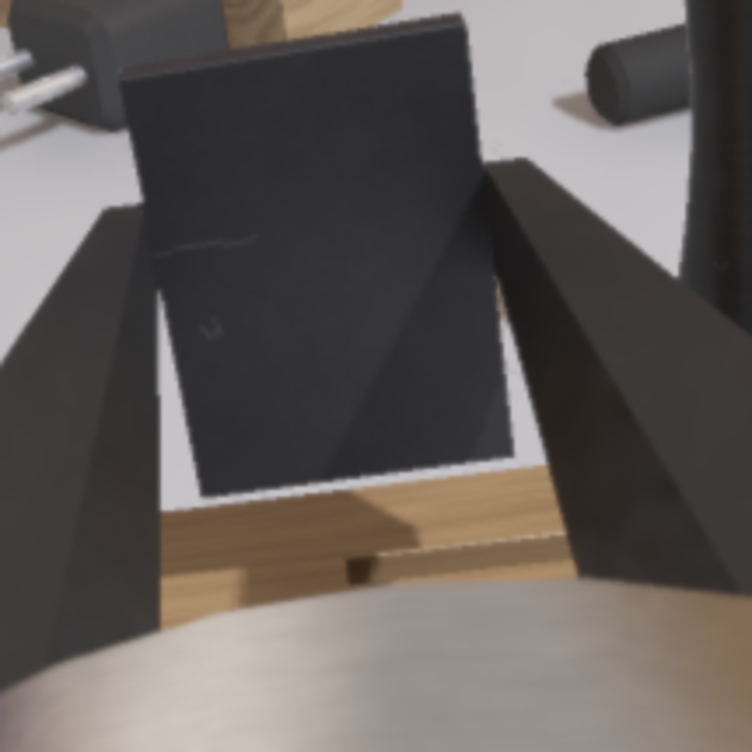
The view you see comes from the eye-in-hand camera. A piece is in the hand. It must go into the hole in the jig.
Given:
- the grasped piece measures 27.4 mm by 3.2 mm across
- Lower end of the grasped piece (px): (355, 470)
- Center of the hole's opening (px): (496, 553)
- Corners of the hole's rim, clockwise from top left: (345, 558), (641, 523), (653, 548), (349, 584)
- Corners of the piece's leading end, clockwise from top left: (201, 481), (509, 439), (515, 458), (200, 500)
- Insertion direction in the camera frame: [0.16, 0.90, 0.41]
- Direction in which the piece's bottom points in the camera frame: [0.18, 0.91, 0.38]
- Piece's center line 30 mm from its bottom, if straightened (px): (316, 157)
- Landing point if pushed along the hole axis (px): (372, 611)
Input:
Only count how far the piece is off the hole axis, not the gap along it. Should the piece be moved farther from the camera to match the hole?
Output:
Yes
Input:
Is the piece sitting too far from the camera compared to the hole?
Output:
No
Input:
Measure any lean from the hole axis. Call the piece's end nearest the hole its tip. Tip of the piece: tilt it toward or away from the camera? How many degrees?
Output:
Away, 2°
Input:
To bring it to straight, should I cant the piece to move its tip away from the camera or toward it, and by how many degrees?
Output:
Tip away from the camera, 2°
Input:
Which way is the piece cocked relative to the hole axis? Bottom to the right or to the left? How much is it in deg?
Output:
Right, 2°
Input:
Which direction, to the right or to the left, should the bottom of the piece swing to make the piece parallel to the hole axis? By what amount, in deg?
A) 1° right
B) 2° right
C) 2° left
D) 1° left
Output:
C
